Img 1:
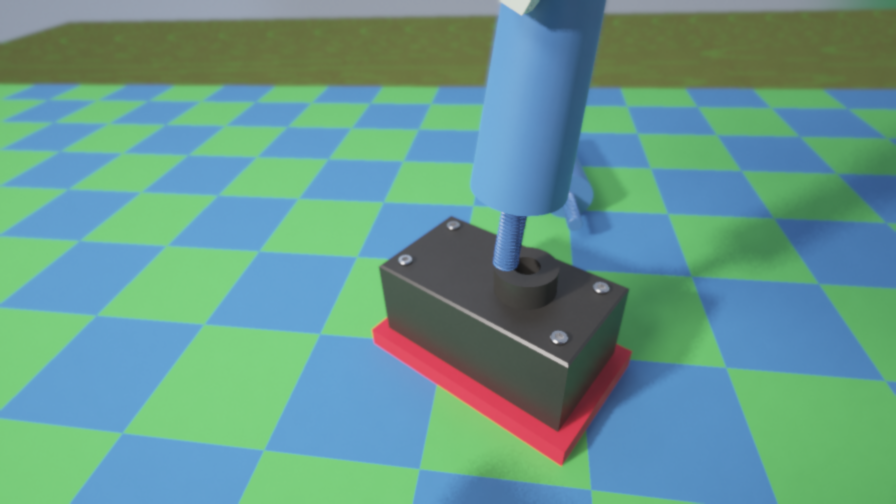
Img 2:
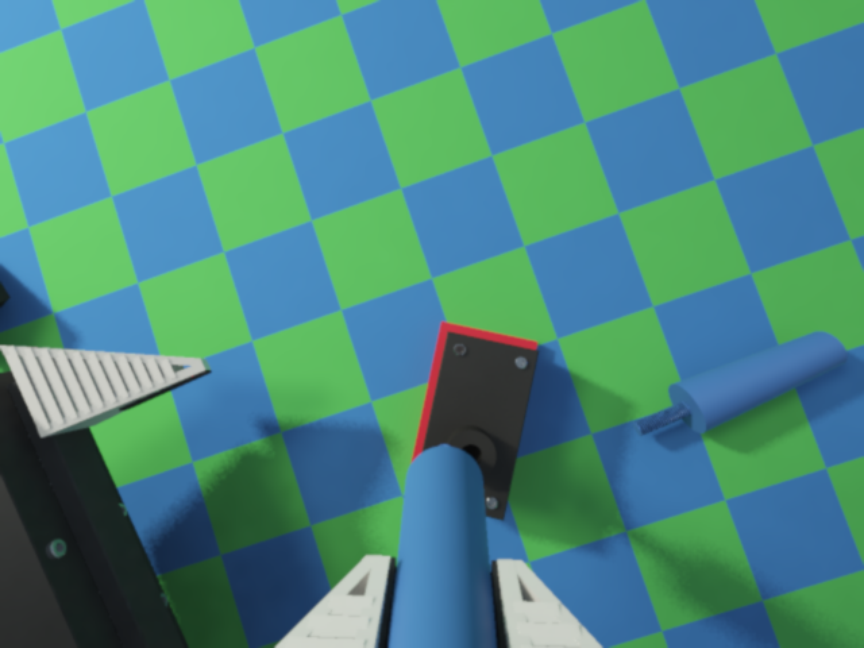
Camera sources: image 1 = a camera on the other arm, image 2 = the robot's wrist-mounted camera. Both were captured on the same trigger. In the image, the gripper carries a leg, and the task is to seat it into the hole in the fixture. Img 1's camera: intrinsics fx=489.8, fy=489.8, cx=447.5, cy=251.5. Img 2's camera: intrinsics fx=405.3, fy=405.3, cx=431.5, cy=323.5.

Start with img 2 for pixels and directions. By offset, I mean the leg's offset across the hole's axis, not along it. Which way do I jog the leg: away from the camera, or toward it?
away
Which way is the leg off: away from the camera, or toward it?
toward
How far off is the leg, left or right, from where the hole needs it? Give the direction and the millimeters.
8.4 mm left
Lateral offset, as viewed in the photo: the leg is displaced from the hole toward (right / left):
Left
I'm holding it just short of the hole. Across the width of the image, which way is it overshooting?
To the left.
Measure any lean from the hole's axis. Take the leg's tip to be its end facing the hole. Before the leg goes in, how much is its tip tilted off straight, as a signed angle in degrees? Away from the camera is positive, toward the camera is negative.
-7°
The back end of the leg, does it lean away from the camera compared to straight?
Yes
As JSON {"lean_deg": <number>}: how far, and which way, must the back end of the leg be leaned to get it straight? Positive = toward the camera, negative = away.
{"lean_deg": 7}
